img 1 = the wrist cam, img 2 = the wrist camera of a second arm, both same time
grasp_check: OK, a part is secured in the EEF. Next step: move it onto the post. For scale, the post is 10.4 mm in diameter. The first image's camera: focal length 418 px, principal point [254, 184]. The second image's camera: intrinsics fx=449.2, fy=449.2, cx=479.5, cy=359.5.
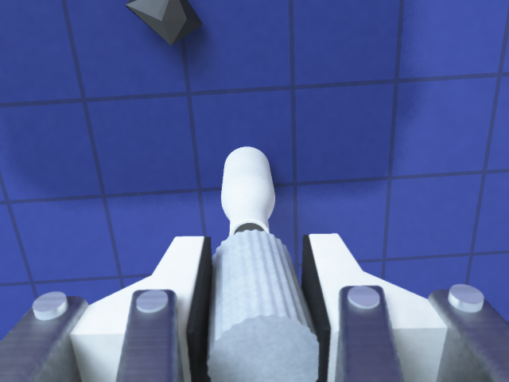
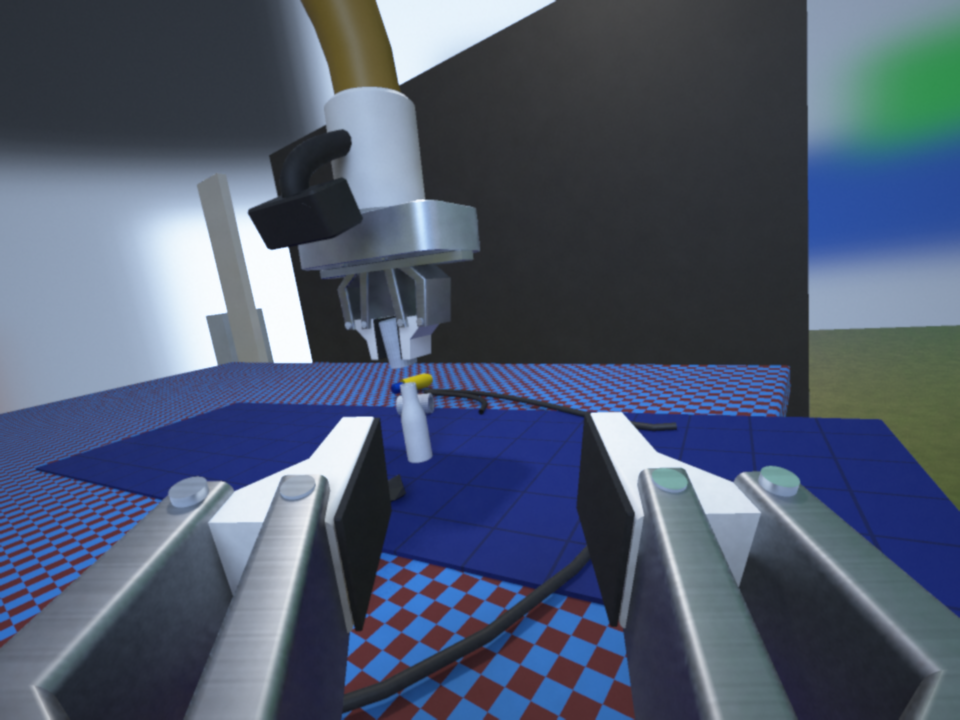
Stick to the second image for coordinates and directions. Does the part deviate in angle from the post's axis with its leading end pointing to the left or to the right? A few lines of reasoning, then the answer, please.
Leading end at [404, 364]
30 mm back along its center line: [392, 320]
If it were straight, that would be at [396, 320]
The difference has a component of 3.8 px to the left
At about 1.55 px/mm, that's 3.8 / 1.55 = 2.5 mm
Its rear end leans asin(2.5 / 30) = 5° that way, so its leading end points to the right
Final answer: right

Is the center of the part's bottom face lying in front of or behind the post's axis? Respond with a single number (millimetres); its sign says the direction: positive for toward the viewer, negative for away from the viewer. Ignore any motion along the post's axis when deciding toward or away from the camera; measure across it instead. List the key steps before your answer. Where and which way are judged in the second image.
The second image: leading end at [404, 364], post at [407, 384]
The first image: leading end at [251, 266], post at [249, 237]
Let g be the gap along the axis, d the offset away from the second image's camera, and s the offset to the right in the second image
s ≈ -0.3 mm
In the second image it looks 13.5 mm out along the axis: 0.98 g + 0.21 d = 13.5
In the first image it looks 0.1 mm across the axis (right is positive): 0.66 d - 0.75 s = 0.1
Solving: g = 13.8 mm, d = -0.2 mm
Final answer: 0.2

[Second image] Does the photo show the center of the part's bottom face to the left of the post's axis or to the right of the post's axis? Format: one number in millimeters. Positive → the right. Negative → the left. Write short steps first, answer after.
Leading end at [404, 364], post at [407, 384]
Gap along the axis ≈ 13.8 mm
Pushed straight on, it lands at [407, 384]
Its miss has a component of 0.4 px to the left
Scale that way ≈ 1.5 px/mm
Offset = 0.4 / 1.5 = 0.3 mm
Final answer: -0.3
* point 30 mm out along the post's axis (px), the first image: [253, 315]
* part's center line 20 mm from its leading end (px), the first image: [259, 321]
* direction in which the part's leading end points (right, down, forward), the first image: [-0.08, -0.30, 0.95]
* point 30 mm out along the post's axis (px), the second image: [400, 340]
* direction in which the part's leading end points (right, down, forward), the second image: [0.21, 0.95, 0.21]
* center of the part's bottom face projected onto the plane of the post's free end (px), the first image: [250, 236]
